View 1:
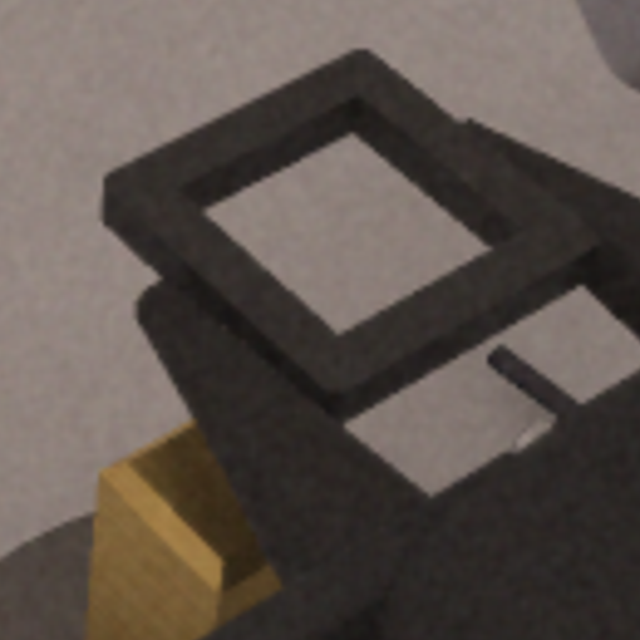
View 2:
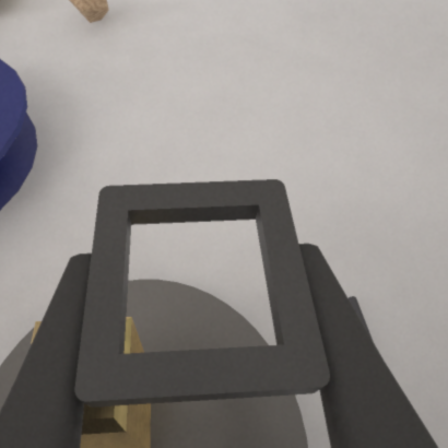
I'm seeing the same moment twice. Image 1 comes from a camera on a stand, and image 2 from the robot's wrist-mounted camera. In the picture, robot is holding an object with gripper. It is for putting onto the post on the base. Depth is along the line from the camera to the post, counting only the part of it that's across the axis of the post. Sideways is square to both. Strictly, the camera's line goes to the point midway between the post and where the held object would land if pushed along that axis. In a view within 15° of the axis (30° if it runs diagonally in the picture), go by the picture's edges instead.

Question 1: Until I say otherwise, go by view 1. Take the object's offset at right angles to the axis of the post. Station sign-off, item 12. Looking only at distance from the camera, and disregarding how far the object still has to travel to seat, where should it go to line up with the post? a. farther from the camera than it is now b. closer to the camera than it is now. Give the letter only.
b
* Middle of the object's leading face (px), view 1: (342, 247)
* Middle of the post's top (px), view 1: (233, 476)
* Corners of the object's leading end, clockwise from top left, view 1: (93, 216), (356, 82), (595, 278), (326, 436)
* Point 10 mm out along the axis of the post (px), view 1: (242, 413)
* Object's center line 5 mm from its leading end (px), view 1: (348, 214)
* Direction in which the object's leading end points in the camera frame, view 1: [-0.04, 0.68, 0.73]
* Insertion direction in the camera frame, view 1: [-0.04, 0.68, 0.73]
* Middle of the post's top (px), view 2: (74, 370)
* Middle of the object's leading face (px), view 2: (197, 282)
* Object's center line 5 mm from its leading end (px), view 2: (197, 271)
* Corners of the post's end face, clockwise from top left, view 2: (40, 328), (120, 324), (113, 417), (22, 423)
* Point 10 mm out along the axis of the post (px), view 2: (61, 356)
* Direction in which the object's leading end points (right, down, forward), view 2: [-0.01, 0.64, 0.77]
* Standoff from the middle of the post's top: 10.7 mm
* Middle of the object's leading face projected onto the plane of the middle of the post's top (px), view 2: (196, 302)
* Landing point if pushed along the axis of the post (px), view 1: (331, 316)
